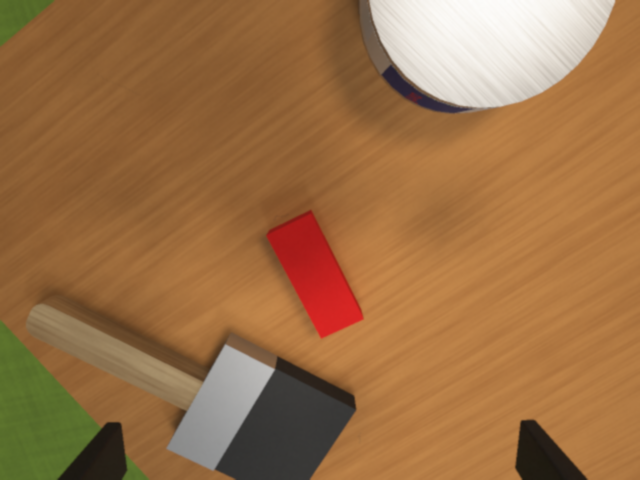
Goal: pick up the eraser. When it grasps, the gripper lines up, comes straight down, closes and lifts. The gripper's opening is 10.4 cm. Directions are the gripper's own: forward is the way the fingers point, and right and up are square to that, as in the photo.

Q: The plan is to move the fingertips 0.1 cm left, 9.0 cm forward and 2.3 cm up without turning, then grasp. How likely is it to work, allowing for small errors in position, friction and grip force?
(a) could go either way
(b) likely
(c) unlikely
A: b

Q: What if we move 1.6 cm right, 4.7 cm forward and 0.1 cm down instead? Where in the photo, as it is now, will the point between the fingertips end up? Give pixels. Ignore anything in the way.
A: (363, 360)

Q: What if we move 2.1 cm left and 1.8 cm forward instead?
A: (251, 406)

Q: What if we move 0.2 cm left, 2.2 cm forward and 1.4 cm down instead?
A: (313, 435)

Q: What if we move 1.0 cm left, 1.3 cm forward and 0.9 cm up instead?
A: (284, 390)

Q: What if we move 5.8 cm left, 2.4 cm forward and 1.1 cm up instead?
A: (134, 364)

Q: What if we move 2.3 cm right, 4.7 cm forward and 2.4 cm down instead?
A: (380, 414)
